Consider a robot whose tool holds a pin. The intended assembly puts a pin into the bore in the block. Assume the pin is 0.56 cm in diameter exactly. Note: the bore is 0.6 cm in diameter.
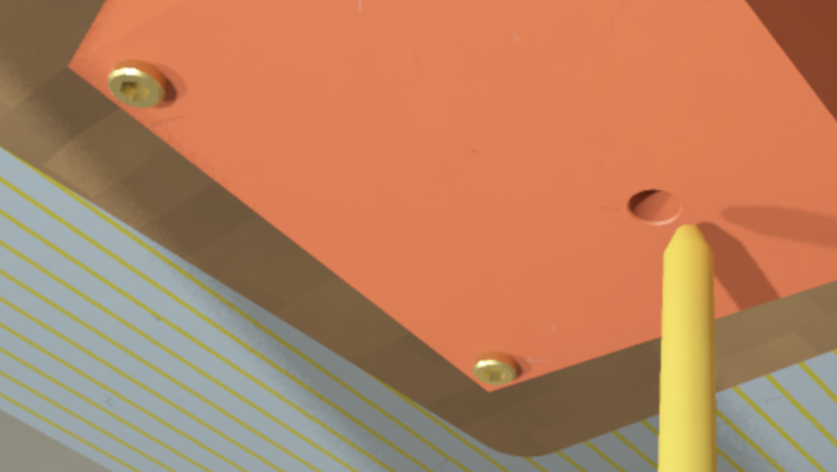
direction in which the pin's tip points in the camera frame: [0.05, -0.67, 0.74]
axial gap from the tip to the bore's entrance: 4 mm
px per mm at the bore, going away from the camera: 5.5
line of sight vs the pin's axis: 52 deg
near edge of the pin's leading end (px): [689, 224]
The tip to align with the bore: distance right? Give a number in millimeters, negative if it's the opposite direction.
-4
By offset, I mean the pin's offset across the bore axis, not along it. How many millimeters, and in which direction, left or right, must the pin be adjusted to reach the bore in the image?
4 mm, left
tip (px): [688, 232]
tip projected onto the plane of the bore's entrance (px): [689, 206]
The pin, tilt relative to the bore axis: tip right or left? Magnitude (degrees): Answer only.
0 deg
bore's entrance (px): [654, 207]
